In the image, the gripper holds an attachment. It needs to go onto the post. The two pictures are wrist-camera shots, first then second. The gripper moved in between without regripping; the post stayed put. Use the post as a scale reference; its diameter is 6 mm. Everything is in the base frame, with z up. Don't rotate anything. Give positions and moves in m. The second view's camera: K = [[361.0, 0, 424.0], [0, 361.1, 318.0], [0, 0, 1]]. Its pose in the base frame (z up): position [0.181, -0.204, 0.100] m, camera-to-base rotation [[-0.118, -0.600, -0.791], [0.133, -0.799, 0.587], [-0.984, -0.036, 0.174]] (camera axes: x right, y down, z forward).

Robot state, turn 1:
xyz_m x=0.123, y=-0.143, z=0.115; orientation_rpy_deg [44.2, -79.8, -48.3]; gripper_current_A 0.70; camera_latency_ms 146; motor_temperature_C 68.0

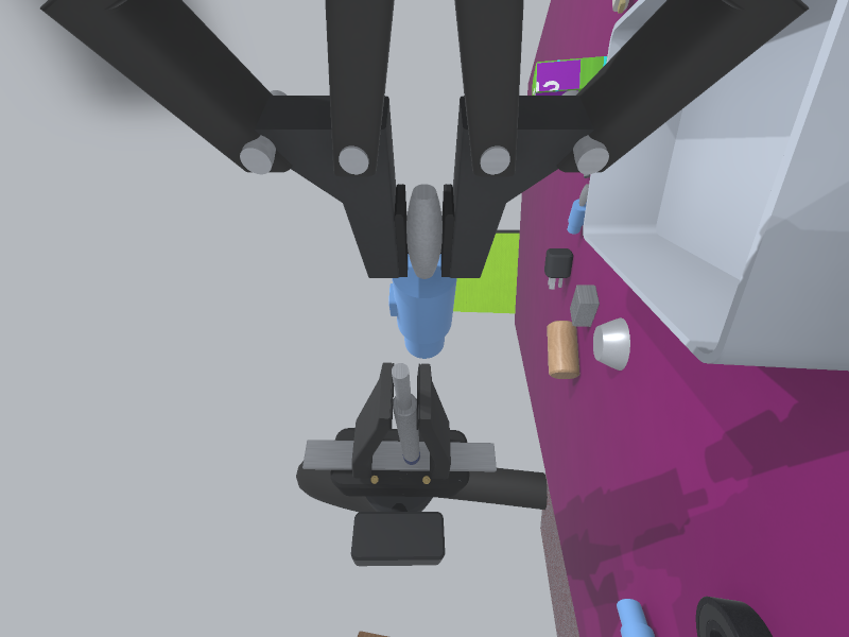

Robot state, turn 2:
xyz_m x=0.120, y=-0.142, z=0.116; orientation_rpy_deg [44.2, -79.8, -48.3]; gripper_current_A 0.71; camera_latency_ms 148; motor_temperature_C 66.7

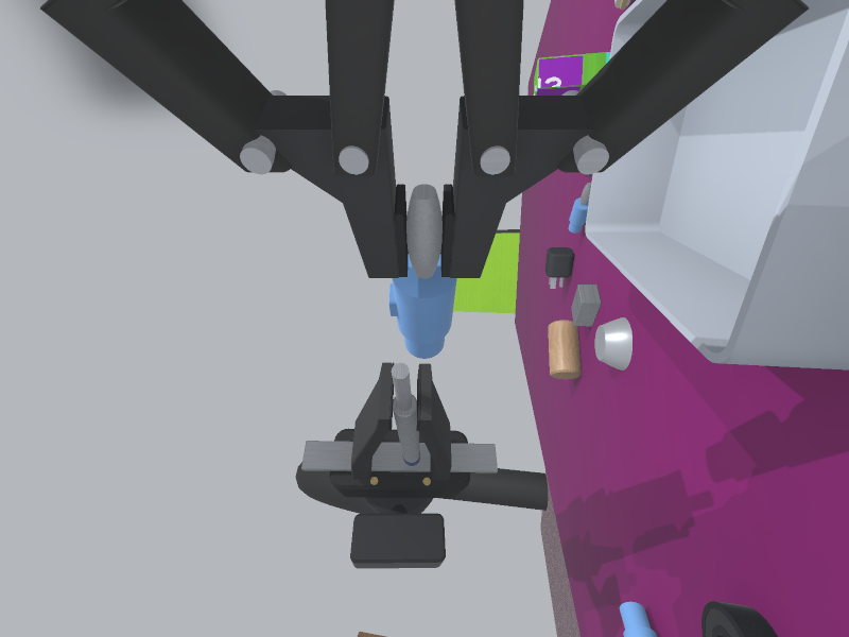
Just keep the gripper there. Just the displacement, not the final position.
x=0.000, y=0.000, z=0.000

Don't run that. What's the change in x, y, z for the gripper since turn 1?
x=-0.003, y=0.001, z=0.001
